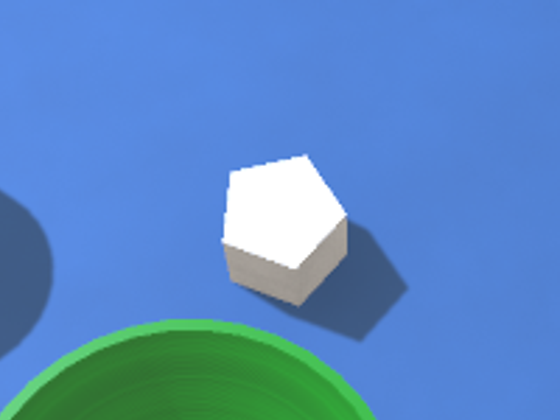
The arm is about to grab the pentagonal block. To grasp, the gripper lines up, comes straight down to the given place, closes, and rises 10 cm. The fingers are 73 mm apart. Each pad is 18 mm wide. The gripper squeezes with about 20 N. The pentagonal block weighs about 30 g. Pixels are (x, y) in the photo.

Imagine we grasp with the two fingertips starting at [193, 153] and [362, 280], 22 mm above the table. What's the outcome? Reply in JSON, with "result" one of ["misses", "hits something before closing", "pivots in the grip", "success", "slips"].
{"result": "success"}
